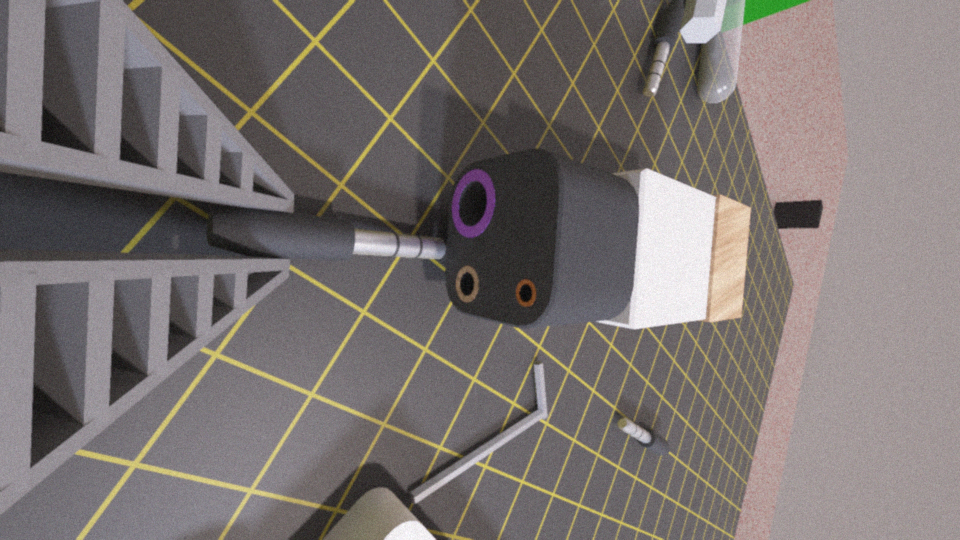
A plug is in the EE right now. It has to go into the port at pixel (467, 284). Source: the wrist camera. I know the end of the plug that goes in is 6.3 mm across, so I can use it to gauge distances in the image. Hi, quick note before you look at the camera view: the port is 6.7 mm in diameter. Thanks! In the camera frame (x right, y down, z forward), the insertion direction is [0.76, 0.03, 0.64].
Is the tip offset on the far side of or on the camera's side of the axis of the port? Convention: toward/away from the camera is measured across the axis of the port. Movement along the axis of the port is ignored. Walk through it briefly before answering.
Tip at [441, 248], port at [467, 284]
Gap along the axis ≈ 0.3 mm
Pushed straight in, it lands at [442, 249]
Its miss has a component of 26.4 px away from the camera
Scale that way ≈ 2.04 px/mm
Offset = 26.4 / 2.04 = 12.9 mm
Final answer: Far side

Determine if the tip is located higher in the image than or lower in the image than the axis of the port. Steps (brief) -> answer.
Tip at [441, 248], port at [467, 284]
Gap along the axis ≈ 0.3 mm
Pushed straight in, it lands at [442, 249]
Its miss has a component of 33.9 px up in the image
Scale that way ≈ 3.45 px/mm
Offset = 33.9 / 3.45 = 9.8 mm
Final answer: Higher

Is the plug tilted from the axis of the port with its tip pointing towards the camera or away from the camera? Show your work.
If it were straight, the plug would be seen about 56° from end-on
It's seen about 52° from end-on
Its back end leans 56 - 52 = 4° towards the camera, so its tip points away from the camera
Final answer: Away
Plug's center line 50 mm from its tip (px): [254, 232]
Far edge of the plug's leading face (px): [436, 248]
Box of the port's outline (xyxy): [459, 272, 474, 296]
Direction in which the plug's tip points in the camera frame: [0.71, 0.03, 0.70]
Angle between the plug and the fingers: 30°
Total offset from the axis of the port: 16.2 mm
